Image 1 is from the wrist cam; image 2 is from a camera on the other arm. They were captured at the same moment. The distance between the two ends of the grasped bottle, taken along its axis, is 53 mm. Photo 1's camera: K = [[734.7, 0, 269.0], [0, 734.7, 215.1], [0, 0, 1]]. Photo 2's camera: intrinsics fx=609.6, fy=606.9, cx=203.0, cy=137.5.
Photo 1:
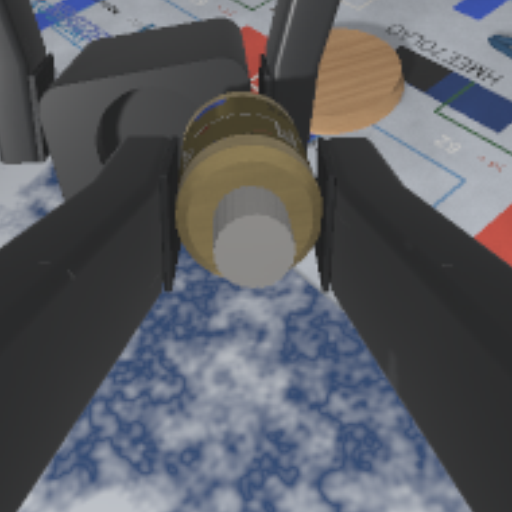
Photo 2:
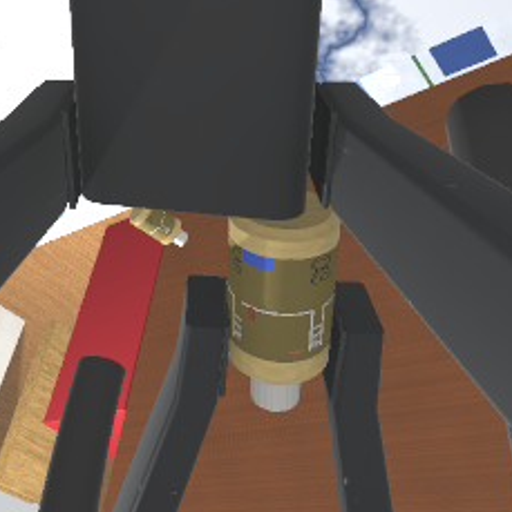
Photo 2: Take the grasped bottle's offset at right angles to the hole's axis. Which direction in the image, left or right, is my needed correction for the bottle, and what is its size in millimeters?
Left, 19 mm
